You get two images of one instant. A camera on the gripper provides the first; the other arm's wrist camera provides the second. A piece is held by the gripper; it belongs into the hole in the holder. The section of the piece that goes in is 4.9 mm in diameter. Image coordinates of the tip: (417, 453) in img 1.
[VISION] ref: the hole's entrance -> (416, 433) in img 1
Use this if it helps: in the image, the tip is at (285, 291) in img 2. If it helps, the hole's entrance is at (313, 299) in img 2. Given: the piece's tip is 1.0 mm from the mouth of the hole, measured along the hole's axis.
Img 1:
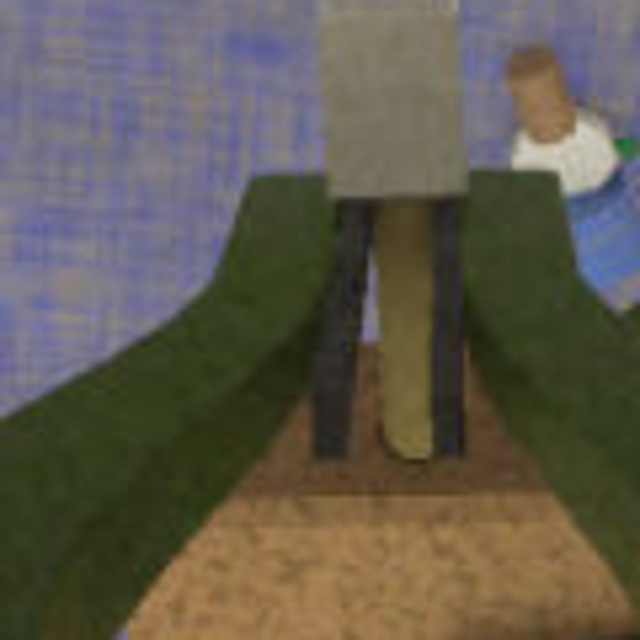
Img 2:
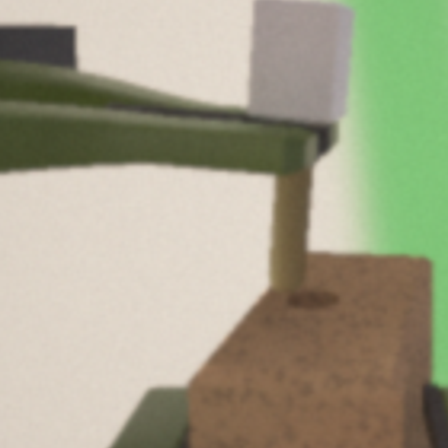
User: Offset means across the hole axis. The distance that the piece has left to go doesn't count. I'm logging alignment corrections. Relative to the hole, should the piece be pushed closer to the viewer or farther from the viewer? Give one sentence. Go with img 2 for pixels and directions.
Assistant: It should be pushed closer to the viewer.

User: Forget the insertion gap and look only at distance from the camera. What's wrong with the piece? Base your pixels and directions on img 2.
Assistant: Too far from the camera.

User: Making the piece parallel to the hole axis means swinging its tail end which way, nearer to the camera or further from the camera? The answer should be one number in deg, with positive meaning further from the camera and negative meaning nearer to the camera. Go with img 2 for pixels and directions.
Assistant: 0

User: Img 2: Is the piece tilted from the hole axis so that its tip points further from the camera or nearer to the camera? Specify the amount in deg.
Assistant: 0°

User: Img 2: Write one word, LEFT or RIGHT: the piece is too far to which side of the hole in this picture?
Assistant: LEFT

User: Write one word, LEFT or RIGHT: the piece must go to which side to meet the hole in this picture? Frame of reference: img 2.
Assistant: RIGHT

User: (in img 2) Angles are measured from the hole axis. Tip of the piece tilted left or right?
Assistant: Left

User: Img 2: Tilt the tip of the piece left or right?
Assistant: Right
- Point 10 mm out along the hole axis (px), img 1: (412, 323)
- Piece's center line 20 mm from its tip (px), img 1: (402, 208)
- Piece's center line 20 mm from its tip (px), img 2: (296, 139)
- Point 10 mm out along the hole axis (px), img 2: (311, 224)
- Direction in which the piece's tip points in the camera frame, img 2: [-0.09, 0.98, 0.18]
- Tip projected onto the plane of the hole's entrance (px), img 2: (285, 298)
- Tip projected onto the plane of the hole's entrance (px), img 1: (417, 464)

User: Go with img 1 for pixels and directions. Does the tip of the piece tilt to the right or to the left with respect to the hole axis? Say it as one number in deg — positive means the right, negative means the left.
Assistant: 2
